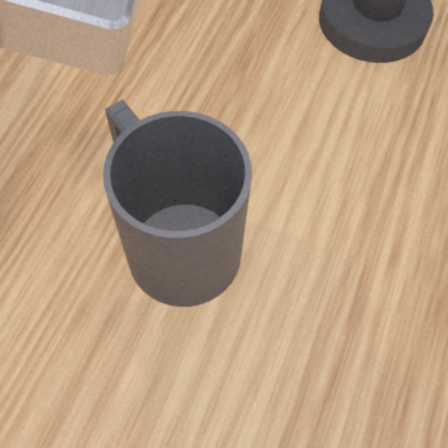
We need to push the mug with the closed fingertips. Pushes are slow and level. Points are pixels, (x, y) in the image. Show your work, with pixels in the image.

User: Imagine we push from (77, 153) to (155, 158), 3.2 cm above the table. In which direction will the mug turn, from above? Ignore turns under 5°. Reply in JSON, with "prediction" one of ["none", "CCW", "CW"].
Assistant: Center of mass: (176, 214)
Looking along the push, its line passes 4.6 cm left of the center of mass.
Pushing on the left turns it clockwise.
Answer: {"prediction": "CW"}
